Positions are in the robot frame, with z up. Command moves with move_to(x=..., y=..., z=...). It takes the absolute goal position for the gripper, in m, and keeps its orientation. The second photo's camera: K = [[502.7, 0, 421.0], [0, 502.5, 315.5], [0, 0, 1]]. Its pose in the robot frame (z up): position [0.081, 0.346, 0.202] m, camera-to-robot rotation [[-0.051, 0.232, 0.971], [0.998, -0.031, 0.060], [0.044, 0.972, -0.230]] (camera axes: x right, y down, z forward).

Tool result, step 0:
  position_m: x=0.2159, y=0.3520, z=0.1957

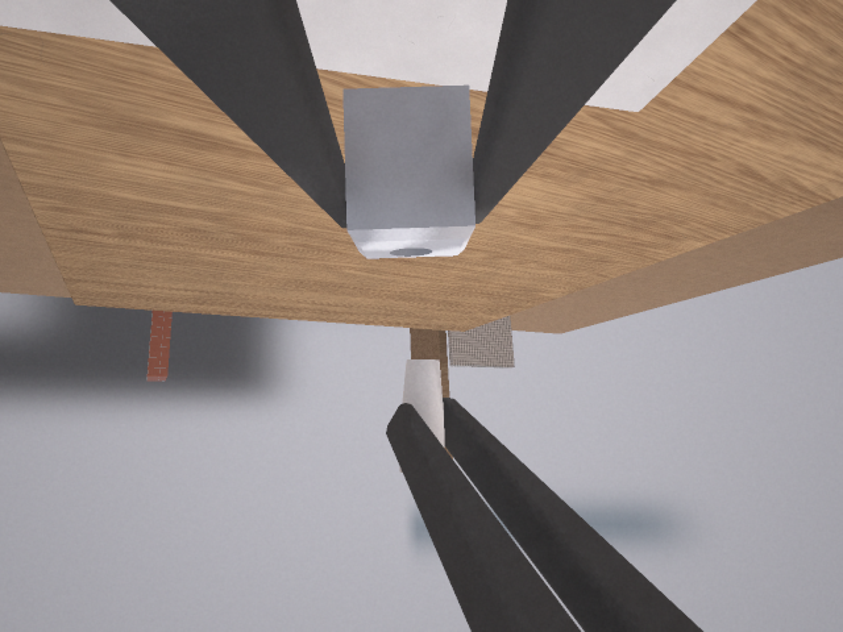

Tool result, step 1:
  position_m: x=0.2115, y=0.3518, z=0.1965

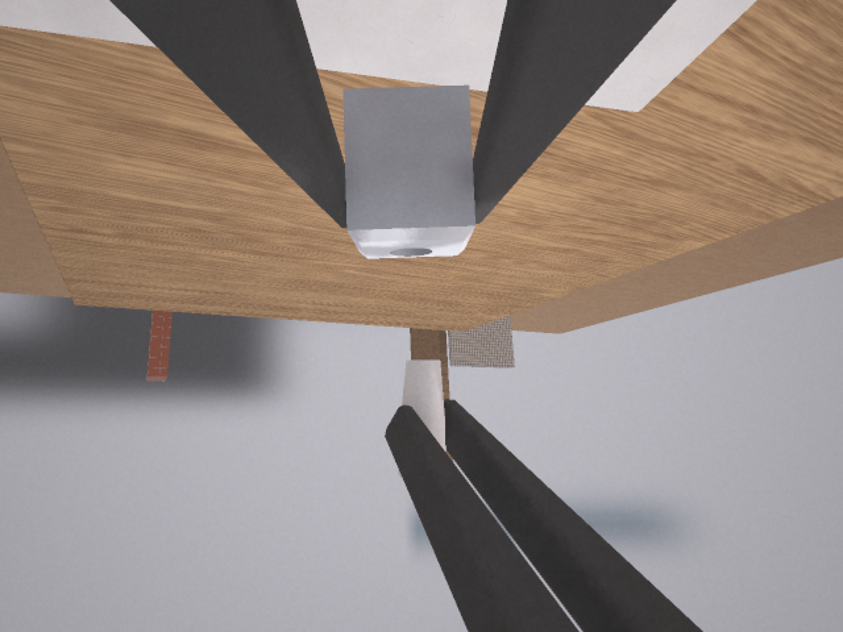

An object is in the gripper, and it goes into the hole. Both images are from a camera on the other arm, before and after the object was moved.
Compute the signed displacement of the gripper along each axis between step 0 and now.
x=-0.0044, y=-0.0002, z=0.0008
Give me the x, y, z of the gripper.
x=0.2115, y=0.3518, z=0.1965
